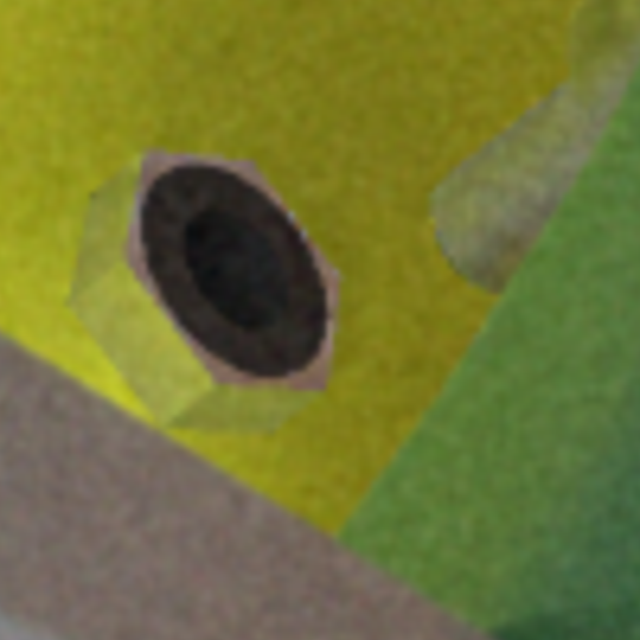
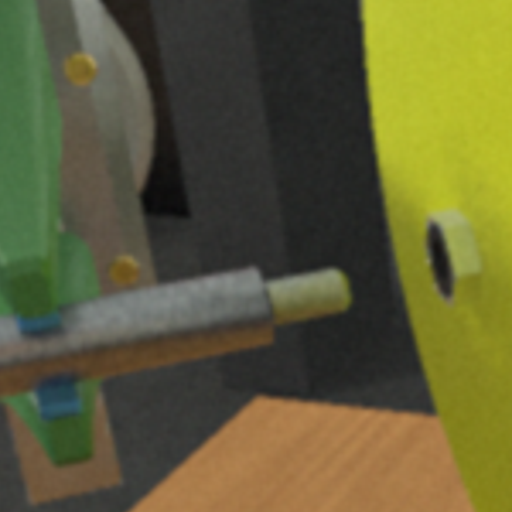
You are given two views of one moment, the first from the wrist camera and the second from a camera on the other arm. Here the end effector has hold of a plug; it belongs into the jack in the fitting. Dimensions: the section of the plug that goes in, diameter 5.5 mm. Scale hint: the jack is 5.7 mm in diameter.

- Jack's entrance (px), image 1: (235, 269)
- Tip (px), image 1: (470, 245)
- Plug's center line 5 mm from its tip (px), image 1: (554, 180)
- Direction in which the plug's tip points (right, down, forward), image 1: [-0.68, 0.61, 0.42]
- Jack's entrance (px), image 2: (439, 260)
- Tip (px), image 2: (345, 288)
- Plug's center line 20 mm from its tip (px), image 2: (192, 319)
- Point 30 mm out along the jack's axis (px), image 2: (209, 306)
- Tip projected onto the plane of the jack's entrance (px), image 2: (431, 271)
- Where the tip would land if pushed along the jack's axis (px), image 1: (280, 391)
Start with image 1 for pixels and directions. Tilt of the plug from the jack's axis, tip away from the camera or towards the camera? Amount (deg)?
0°
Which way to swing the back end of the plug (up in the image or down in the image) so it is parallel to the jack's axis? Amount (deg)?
0°
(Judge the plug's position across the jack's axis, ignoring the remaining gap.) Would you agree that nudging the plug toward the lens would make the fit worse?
Yes
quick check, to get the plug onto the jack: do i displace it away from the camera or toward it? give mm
away from the camera, 2 mm
